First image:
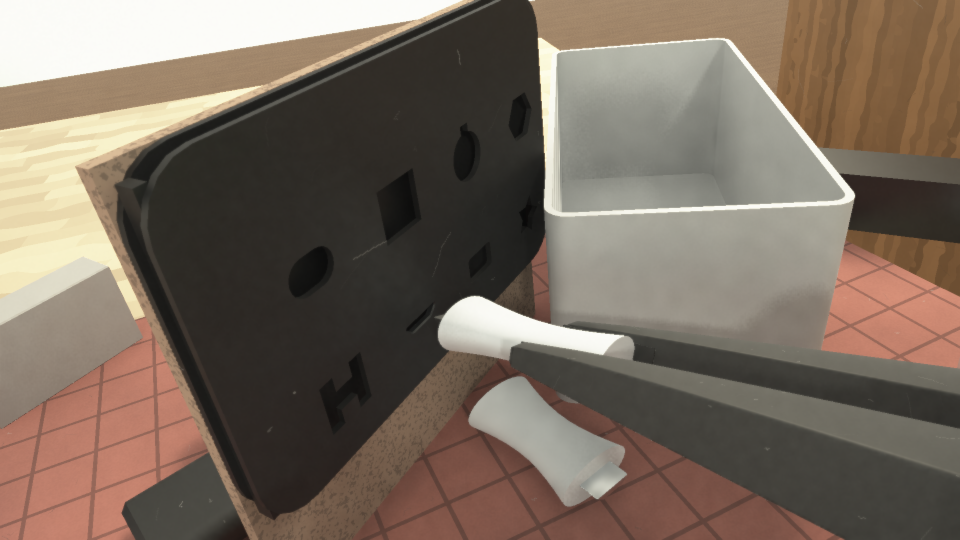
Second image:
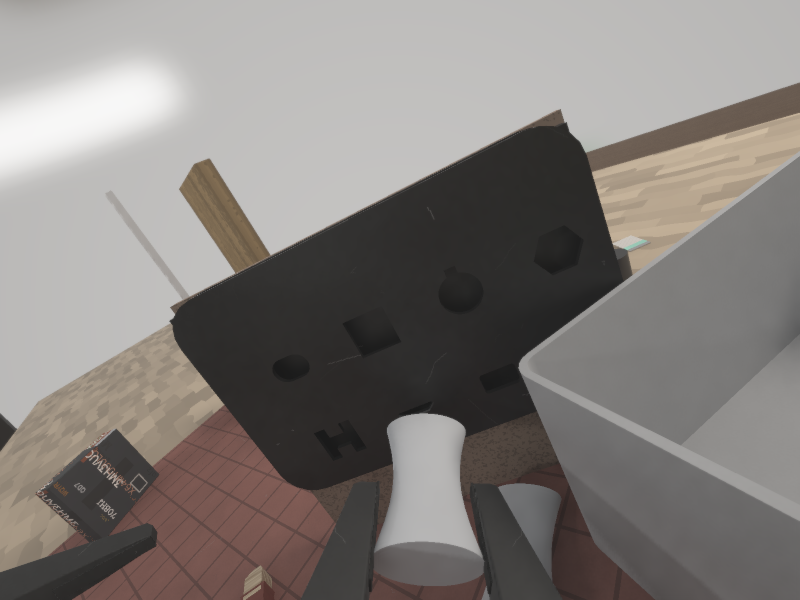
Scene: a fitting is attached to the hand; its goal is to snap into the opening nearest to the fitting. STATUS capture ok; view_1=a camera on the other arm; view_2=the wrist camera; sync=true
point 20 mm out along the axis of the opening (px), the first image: [478, 336]
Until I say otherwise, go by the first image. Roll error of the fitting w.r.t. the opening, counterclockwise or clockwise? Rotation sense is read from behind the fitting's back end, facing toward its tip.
clockwise
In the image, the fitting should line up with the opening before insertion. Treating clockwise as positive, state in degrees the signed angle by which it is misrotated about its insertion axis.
+25°
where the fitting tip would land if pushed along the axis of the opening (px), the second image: [425, 407]
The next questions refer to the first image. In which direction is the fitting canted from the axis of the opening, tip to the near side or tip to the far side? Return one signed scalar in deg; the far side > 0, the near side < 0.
2
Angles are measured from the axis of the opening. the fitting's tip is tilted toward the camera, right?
no
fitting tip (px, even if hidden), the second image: [425, 418]
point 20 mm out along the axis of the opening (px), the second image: [418, 448]
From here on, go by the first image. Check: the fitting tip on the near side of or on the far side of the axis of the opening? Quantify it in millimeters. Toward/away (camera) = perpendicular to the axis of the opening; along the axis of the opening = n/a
2.5 mm to the far side
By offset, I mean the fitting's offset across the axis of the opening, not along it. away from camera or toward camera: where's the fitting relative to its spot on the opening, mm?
away from camera, 2.5 mm
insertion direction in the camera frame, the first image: [-0.85, -0.20, 0.48]
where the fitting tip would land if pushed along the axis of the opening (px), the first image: [428, 312]
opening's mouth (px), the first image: [421, 319]
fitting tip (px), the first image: [446, 317]
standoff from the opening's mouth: 6.6 mm
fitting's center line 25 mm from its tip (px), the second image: [426, 471]
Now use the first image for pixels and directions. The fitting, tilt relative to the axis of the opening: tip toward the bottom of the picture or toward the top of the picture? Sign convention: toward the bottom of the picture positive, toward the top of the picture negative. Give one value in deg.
-1
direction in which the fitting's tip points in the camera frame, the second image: [0.06, -0.37, 0.93]
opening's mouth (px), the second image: [417, 411]
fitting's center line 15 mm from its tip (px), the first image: [488, 329]
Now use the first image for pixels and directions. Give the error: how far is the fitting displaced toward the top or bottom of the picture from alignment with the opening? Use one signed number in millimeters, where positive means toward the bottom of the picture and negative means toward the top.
-2.7 mm
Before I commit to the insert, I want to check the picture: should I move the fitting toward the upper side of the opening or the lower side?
Move it toward the lower side in the picture.
